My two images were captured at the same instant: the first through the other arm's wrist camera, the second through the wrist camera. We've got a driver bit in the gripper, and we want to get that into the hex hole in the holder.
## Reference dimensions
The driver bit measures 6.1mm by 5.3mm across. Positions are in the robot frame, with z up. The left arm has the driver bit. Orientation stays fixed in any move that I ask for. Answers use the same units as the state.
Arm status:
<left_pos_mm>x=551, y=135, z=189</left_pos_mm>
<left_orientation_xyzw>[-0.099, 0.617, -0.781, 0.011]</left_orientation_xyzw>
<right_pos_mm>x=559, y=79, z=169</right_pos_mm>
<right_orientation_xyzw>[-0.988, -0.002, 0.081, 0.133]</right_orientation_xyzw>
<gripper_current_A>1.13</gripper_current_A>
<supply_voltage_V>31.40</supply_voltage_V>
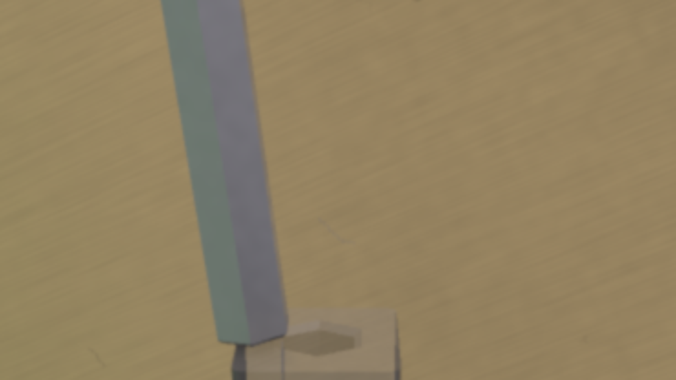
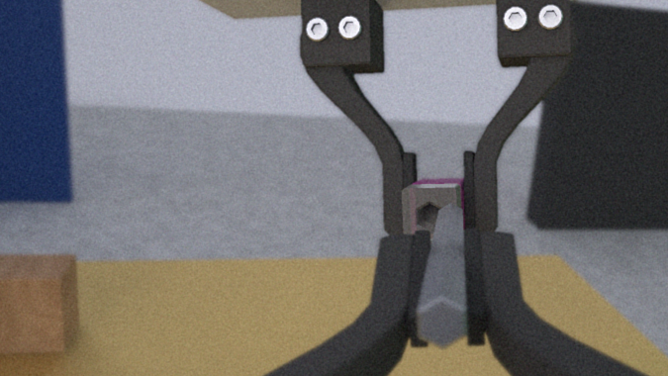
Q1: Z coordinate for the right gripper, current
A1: 169
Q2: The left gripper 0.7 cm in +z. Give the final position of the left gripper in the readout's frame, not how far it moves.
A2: x=551, y=135, z=196
